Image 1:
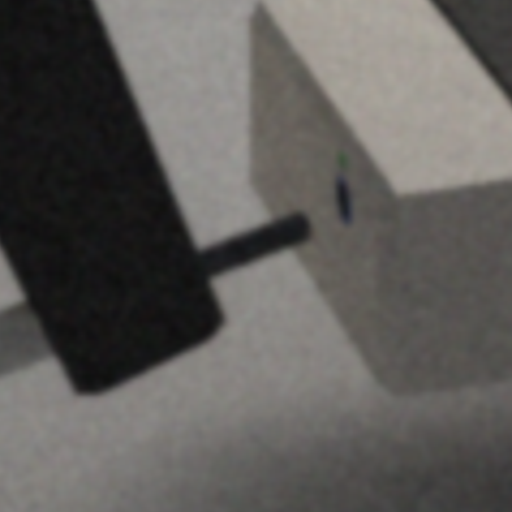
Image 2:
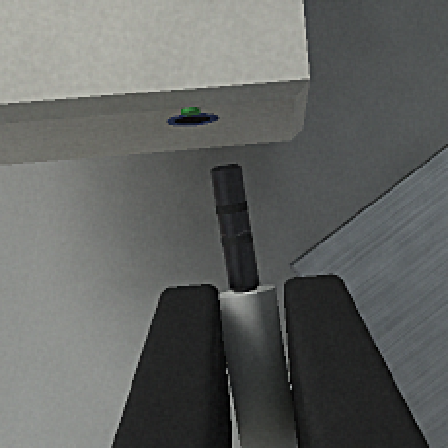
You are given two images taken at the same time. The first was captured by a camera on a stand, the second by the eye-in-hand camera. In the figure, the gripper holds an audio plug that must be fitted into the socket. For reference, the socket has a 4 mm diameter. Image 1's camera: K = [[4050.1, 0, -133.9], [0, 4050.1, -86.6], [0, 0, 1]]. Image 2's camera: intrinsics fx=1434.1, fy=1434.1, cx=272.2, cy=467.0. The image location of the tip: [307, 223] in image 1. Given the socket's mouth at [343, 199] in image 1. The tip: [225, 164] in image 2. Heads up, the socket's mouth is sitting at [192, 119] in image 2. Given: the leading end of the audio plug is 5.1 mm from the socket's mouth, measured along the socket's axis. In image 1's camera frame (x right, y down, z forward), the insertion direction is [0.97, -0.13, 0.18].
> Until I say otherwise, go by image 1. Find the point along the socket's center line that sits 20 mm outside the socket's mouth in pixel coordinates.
[166, 226]

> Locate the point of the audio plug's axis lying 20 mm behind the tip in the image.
[137, 290]

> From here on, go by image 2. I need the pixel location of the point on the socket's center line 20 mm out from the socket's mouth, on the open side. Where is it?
[208, 302]

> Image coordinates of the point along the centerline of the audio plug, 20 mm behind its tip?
[253, 344]

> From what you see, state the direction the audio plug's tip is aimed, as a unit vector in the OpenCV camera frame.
[-0.15, -0.96, -0.23]

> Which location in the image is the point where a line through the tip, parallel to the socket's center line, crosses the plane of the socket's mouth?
[221, 117]

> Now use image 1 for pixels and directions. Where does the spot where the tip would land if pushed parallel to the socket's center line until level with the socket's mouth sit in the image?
[353, 217]

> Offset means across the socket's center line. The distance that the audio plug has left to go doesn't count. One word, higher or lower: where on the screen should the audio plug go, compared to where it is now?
higher

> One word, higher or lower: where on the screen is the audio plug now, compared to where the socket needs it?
lower

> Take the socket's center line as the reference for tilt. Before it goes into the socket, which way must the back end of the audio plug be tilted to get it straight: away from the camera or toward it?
The back end must be tilted 3° toward the camera.

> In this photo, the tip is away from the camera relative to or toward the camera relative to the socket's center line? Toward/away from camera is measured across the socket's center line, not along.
Toward

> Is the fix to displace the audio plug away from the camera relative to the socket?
Yes

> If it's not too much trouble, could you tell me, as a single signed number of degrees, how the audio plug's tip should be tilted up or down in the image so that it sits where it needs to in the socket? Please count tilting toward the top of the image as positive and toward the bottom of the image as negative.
-12°

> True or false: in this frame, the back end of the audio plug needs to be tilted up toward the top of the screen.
True
